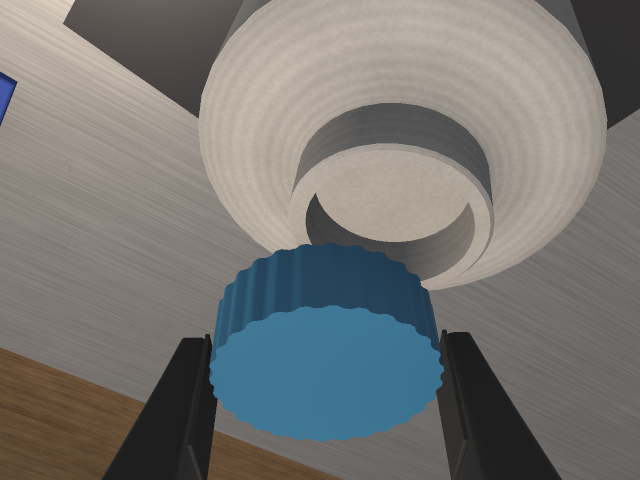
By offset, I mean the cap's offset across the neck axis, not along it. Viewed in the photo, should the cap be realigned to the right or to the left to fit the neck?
Right
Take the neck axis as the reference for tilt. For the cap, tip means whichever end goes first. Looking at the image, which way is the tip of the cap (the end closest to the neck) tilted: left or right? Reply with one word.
left
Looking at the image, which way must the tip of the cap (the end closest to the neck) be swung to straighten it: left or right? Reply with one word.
right
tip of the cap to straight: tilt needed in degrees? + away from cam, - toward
-3°
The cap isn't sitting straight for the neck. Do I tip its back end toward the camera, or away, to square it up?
Away
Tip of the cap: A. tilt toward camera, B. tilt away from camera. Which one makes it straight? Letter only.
A
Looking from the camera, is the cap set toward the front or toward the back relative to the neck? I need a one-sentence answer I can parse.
It is set toward the back.
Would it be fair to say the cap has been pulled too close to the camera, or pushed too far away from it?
pushed
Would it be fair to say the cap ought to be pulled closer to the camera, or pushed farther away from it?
pulled
